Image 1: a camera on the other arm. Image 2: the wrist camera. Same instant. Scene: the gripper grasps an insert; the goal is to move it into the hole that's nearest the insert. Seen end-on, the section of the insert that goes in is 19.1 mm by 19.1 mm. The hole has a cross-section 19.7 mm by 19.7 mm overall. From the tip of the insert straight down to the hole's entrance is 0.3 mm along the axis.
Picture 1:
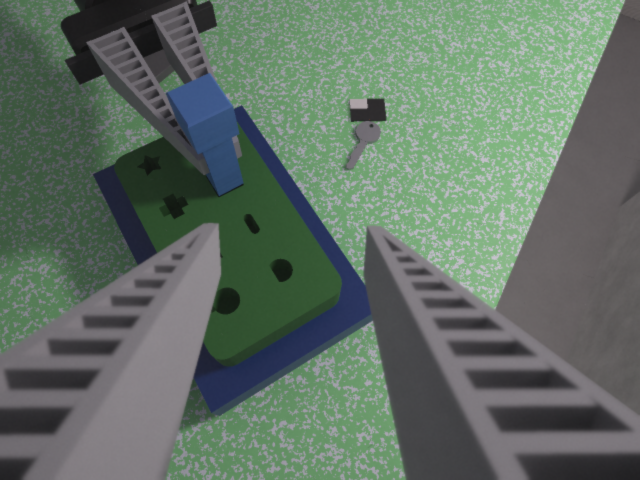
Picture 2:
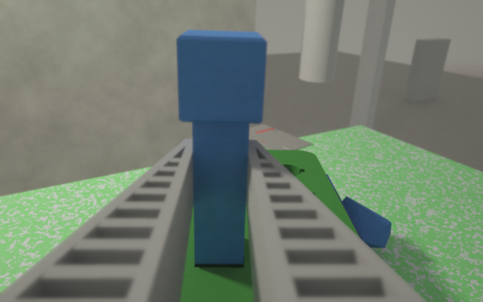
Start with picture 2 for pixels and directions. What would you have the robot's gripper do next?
It's lined up and straight, so slide it straight in.
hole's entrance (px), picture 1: [224, 180]
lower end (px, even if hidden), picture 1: [225, 180]
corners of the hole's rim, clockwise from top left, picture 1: [205, 176], [230, 164], [244, 184], [218, 197]
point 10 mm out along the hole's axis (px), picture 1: [222, 173]
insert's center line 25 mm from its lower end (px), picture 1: [218, 160]
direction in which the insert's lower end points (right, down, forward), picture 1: [-0.02, 0.39, 0.92]
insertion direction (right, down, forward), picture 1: [-0.02, 0.40, 0.92]
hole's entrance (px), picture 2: [220, 251]
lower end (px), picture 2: [219, 250]
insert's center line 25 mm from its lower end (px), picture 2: [220, 198]
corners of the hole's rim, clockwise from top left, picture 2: [198, 236], [243, 237], [244, 267], [194, 267]
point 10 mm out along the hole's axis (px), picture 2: [220, 231]
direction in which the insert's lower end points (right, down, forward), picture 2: [-0.04, 0.93, 0.38]
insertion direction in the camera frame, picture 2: [-0.03, 0.92, 0.39]
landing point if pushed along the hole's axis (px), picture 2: [219, 251]
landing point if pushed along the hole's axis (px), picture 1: [225, 180]
